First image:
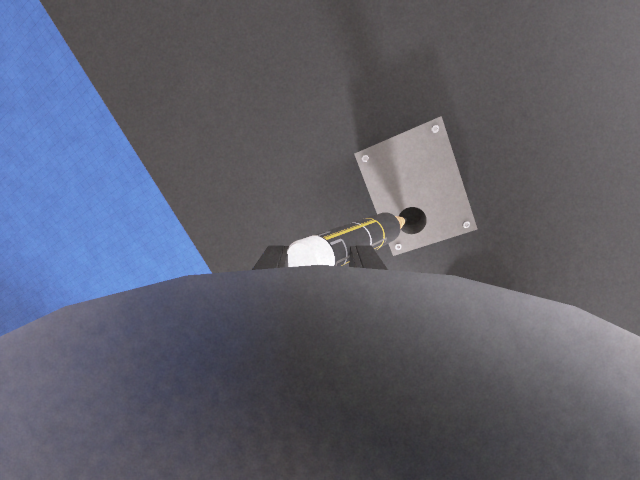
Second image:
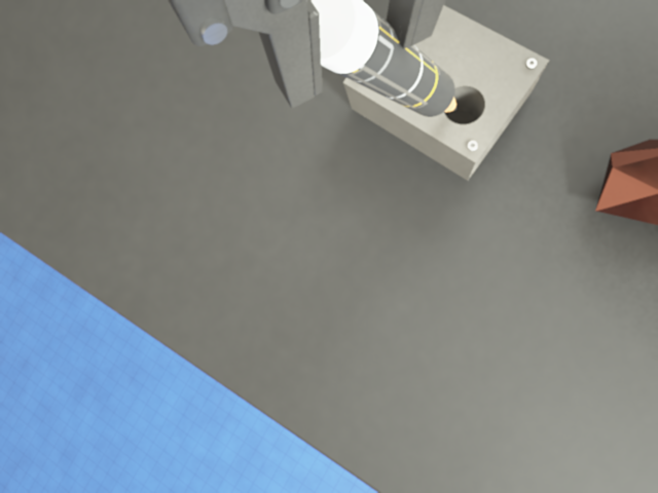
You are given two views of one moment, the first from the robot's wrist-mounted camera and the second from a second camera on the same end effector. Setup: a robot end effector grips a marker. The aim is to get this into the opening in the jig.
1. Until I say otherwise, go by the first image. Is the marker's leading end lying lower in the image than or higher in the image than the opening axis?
Higher
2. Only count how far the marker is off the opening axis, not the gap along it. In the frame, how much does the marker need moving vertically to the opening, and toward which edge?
1 mm, toward the bottom edge
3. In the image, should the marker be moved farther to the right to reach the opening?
Yes
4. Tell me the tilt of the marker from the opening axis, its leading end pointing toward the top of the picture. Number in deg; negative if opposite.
-2
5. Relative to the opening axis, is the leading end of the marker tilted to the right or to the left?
Right
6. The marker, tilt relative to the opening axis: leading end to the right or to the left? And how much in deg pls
Right, 24°
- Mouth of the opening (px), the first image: (411, 220)
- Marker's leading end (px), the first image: (405, 219)
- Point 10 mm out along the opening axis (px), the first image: (412, 224)
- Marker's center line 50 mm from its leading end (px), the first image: (370, 233)
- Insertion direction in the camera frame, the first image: [0.21, -0.28, 0.94]
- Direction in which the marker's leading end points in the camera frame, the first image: [0.58, -0.21, 0.78]
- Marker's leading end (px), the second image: (454, 108)
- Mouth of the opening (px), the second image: (464, 105)
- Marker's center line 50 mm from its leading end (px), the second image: (414, 82)
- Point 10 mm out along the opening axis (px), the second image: (466, 95)
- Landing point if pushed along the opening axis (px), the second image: (454, 108)
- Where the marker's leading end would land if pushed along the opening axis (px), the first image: (405, 219)
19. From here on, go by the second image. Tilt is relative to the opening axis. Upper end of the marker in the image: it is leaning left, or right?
left
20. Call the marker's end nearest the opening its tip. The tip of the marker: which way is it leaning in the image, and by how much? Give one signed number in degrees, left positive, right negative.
-18°
